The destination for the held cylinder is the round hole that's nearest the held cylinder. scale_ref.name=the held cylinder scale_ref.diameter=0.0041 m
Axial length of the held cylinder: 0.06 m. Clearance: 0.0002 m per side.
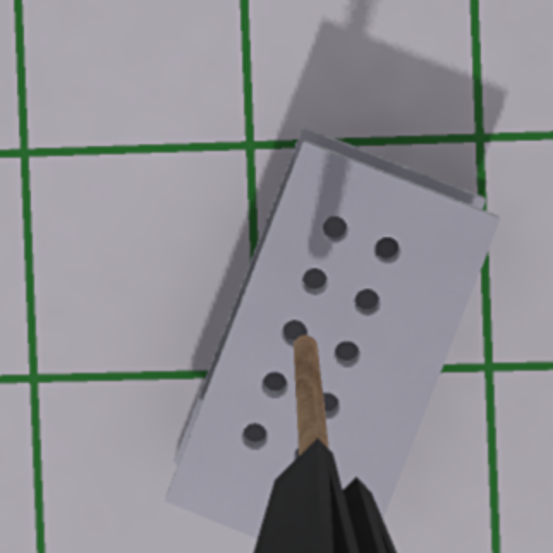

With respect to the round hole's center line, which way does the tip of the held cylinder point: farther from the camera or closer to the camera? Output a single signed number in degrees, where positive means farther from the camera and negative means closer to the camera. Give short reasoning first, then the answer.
If it were straight, the held cylinder would be seen about 22° from end-on
It's seen about 24° from end-on
Its tail end leans 24 - 22 = 2° farther from the camera, so its tip points closer to the camera
So: -2
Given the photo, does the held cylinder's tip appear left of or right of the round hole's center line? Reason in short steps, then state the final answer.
Tip at (305, 347), round hole at (294, 332)
Gap along the axis ≈ 10.1 mm
Pushed straight in, it lands at (304, 323)
Its miss has a component of 10.1 px right
Scale that way ≈ 5.68 px/mm
Offset = 10.1 / 5.68 = 1.8 mm
So: right
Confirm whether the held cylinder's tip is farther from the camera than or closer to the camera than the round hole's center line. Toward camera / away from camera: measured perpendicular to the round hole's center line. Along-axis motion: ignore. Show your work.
Tip at (305, 347), round hole at (294, 332)
Gap along the axis ≈ 10.1 mm
Pushed straight in, it lands at (304, 323)
Its miss has a component of 9.0 px closer to the camera
Scale that way ≈ 5.67 px/mm
Offset = 9.0 / 5.67 = 1.6 mm
So: closer
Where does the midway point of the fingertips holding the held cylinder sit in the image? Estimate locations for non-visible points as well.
(323, 485)
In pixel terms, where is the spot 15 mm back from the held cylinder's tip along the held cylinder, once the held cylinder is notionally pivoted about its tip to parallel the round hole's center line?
(306, 388)
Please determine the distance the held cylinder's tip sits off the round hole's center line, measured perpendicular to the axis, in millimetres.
2.4
